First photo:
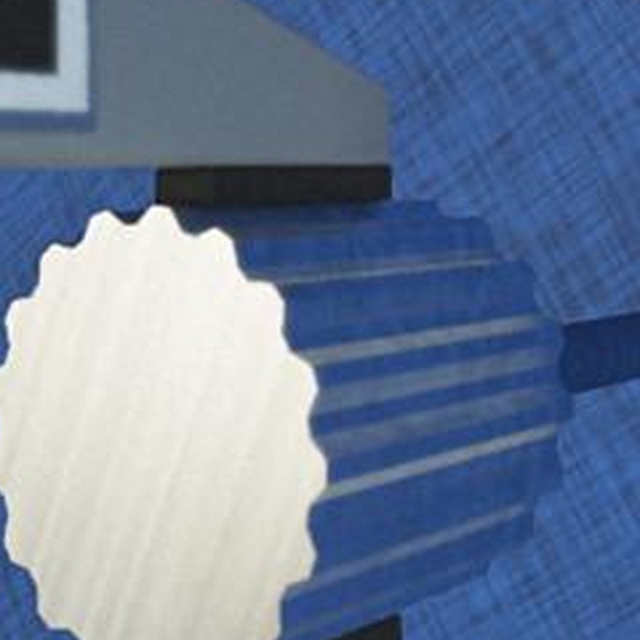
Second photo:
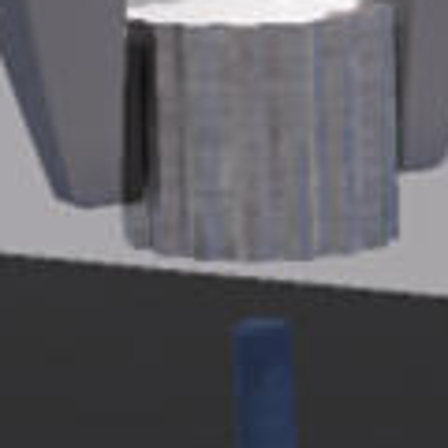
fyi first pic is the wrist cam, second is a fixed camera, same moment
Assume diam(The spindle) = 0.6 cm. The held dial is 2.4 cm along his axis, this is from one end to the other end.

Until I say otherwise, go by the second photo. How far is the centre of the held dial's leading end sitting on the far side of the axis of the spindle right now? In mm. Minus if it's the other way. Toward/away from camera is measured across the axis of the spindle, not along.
0
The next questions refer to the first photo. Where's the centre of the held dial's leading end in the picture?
(412, 392)
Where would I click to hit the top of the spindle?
(490, 375)
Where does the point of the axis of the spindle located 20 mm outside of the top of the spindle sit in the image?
(302, 415)
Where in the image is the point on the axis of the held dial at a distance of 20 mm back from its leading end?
(191, 438)
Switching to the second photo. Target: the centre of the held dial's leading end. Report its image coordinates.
(260, 236)
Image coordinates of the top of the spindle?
(263, 323)
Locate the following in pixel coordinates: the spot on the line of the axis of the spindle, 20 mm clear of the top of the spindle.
(257, 131)
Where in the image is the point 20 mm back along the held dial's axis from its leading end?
(254, 43)
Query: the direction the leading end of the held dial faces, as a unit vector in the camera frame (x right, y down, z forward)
[0.04, 1.00, 0.05]
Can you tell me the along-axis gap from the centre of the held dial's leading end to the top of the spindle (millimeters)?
9 mm
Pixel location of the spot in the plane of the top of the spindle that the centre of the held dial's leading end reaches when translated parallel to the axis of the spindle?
(263, 323)
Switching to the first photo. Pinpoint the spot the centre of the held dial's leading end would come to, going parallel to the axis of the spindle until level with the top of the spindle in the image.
(490, 375)
